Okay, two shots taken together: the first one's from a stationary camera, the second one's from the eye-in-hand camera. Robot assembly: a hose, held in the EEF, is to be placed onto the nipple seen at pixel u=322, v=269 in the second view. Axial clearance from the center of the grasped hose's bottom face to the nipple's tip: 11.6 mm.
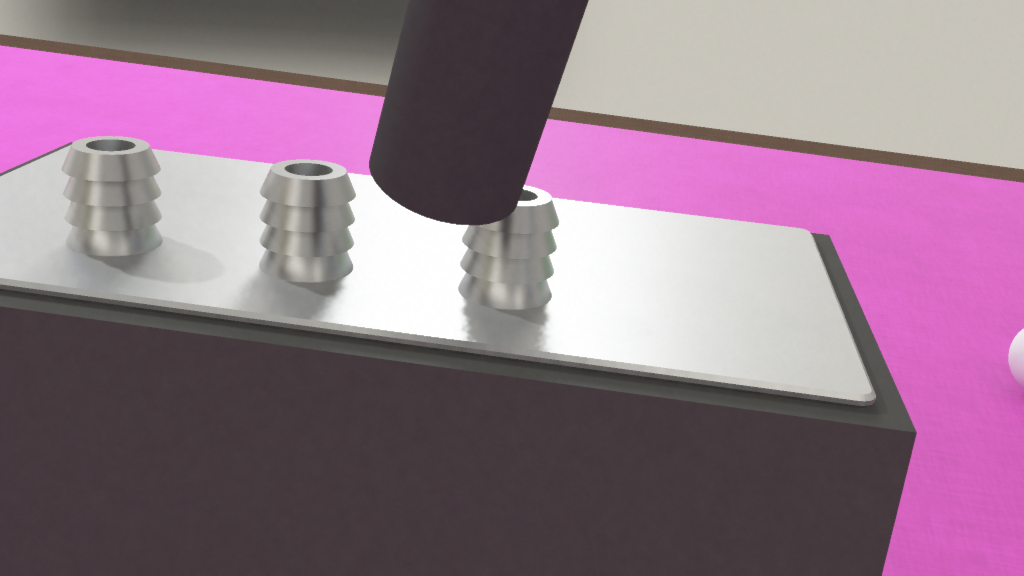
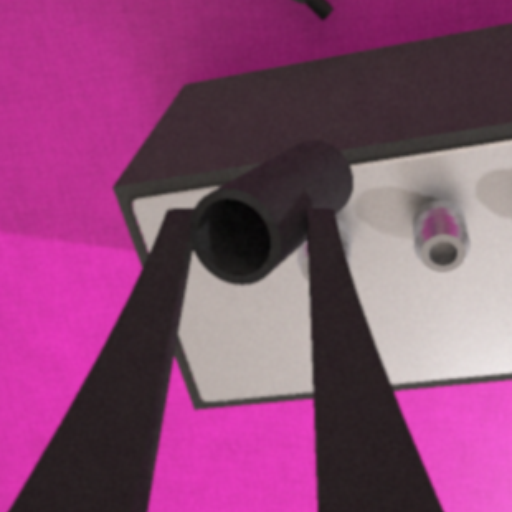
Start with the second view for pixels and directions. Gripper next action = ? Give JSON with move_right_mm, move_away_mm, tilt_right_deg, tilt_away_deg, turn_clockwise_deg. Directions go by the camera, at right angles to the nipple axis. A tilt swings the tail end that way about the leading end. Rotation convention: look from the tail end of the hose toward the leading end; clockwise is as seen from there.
{"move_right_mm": 6.0, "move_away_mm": 37.3, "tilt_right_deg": 17, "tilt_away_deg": 9, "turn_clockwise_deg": 0}
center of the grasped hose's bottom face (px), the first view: (444, 180)
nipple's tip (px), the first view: (513, 194)
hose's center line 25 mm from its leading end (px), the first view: (490, 26)
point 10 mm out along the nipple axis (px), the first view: (518, 140)
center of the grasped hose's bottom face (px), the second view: (316, 179)
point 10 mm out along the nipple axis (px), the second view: (320, 286)
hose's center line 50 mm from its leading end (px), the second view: (238, 234)
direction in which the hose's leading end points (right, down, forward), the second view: [0.38, -0.29, 0.88]
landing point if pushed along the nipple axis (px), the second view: (319, 162)
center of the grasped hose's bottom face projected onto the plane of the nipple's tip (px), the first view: (439, 255)
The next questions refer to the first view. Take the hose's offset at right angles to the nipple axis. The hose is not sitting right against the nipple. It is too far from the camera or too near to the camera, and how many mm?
Too near to the camera, by 36.0 mm.
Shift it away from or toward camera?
Away
